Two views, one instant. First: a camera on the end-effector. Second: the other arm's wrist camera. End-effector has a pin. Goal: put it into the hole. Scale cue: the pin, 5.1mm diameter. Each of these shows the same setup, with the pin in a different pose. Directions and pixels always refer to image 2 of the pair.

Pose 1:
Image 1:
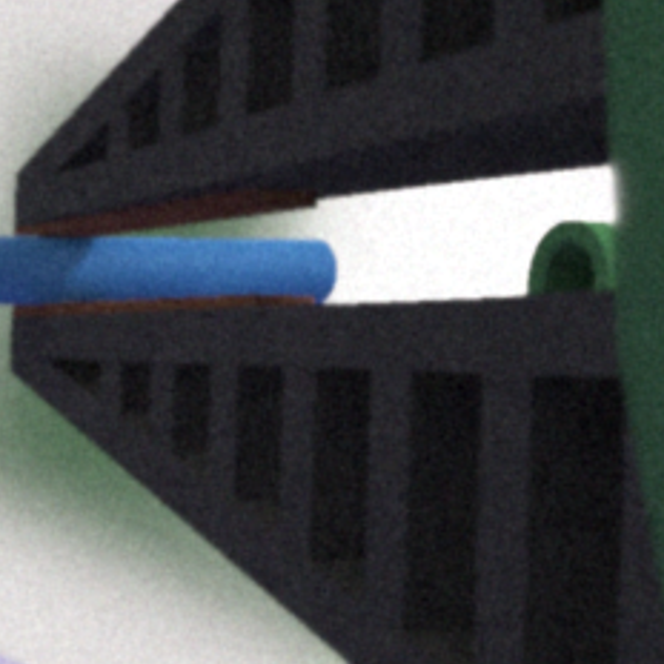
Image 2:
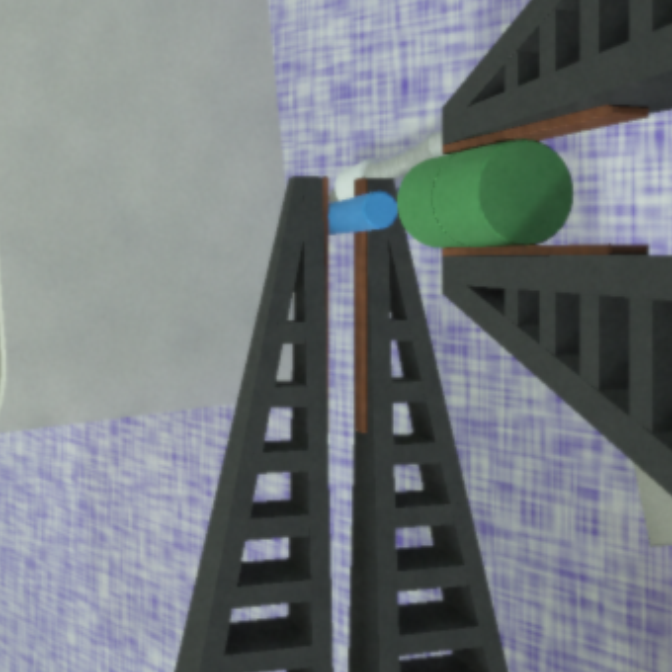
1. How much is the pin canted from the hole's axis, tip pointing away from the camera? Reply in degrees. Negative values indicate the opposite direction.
-2

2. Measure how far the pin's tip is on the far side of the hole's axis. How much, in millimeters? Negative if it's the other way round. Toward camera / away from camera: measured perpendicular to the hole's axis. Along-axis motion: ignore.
0.2

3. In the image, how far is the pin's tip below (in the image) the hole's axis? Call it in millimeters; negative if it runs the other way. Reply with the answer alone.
-0.1

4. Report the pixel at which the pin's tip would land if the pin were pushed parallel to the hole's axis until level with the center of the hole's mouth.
(441, 202)

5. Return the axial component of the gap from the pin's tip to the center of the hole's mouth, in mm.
23.3

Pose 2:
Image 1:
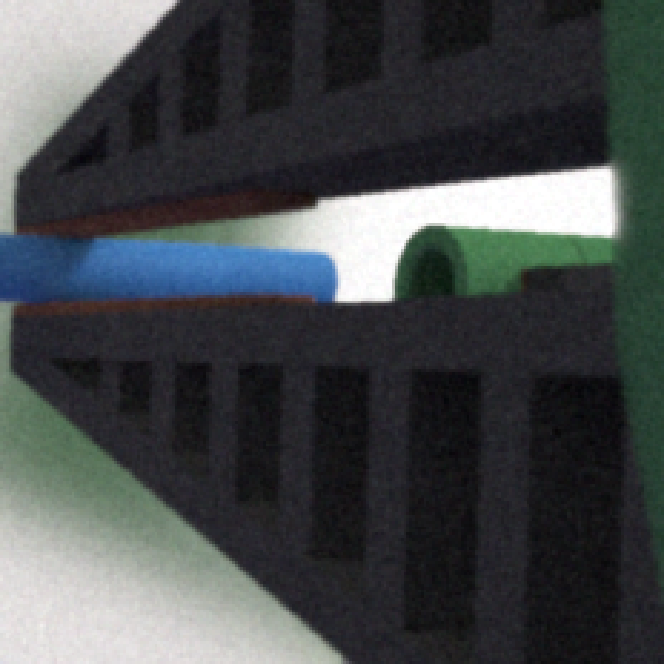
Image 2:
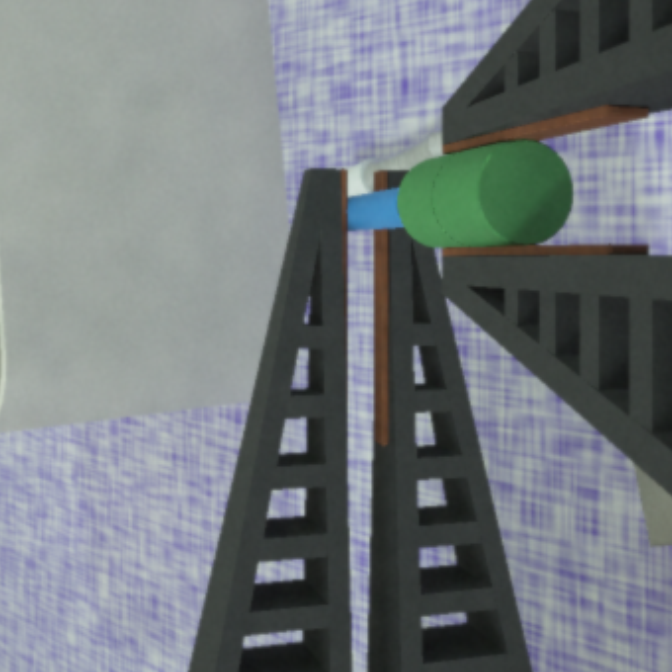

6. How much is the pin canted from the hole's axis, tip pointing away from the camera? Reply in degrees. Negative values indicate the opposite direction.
0

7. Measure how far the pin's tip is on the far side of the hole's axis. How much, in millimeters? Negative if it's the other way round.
0.0

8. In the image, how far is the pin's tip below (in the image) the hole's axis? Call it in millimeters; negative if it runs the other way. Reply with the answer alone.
0.0

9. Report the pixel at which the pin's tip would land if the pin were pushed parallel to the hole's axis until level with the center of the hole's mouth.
(440, 202)

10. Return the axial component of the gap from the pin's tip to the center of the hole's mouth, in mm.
9.7

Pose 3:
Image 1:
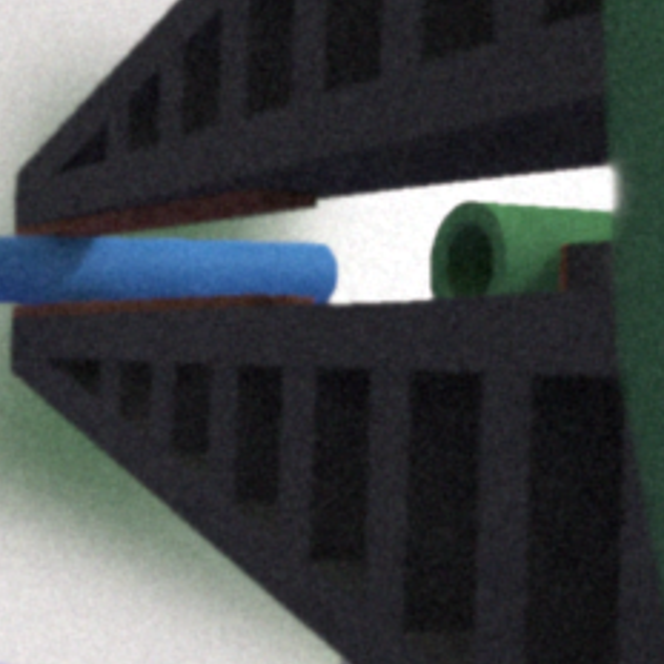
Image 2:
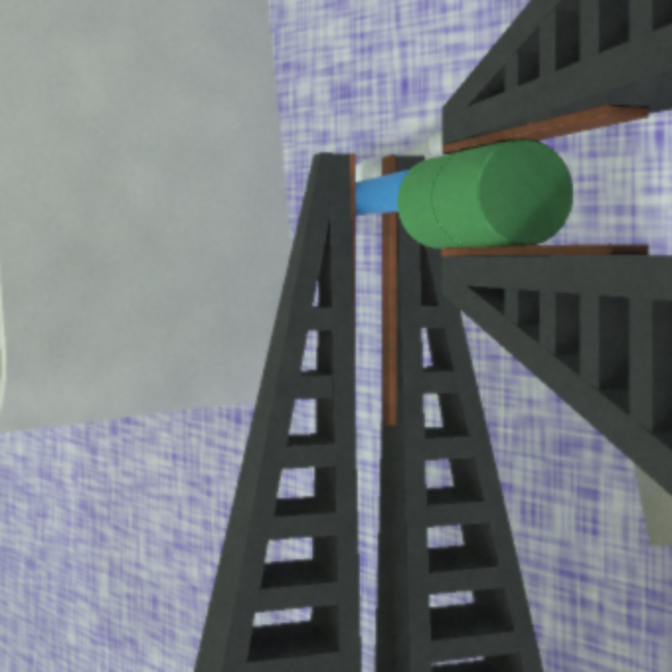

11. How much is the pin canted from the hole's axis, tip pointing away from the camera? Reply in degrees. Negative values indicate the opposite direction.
-2

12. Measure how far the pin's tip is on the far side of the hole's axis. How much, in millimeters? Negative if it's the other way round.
1.5

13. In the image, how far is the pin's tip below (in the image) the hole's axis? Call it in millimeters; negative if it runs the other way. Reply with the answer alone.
-2.1

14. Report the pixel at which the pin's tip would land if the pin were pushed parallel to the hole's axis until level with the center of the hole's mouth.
(449, 183)

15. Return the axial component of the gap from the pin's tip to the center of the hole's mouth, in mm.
11.6
